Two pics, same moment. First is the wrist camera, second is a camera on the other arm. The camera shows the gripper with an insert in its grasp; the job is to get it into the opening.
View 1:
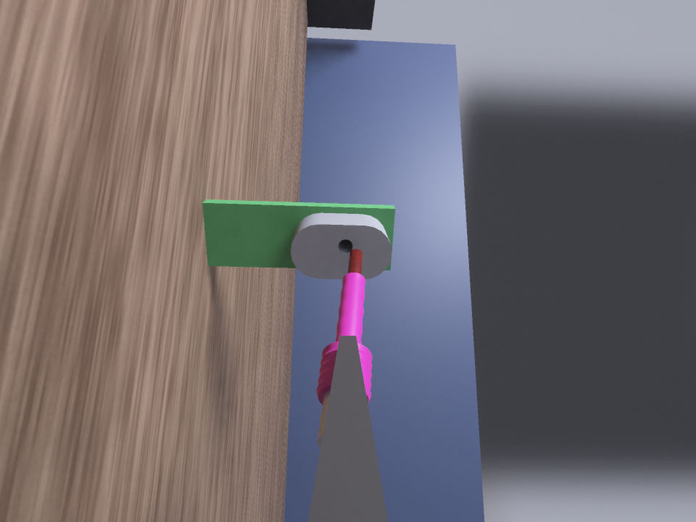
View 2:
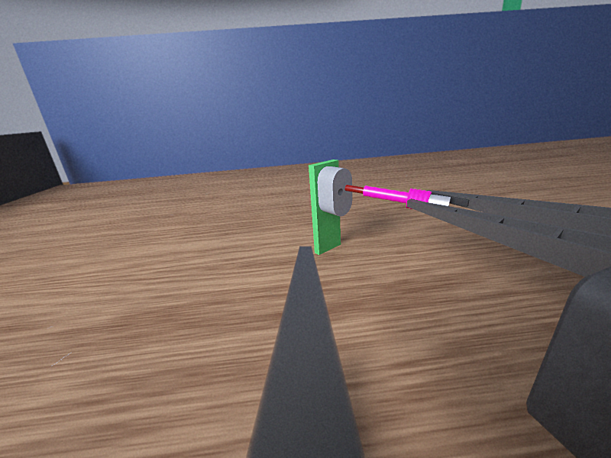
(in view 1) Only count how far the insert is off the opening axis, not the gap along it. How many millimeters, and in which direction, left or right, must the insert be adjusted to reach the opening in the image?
4 mm, left

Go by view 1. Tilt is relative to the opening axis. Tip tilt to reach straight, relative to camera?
18° away from the camera.

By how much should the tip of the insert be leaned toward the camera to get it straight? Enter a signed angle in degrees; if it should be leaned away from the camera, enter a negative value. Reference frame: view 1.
-18°

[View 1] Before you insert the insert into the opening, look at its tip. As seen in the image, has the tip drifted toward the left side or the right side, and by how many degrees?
The right side, 8 degrees

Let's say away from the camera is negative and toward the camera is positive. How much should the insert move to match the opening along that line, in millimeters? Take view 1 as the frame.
+2 mm

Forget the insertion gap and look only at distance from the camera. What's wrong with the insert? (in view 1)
Too far from the camera.
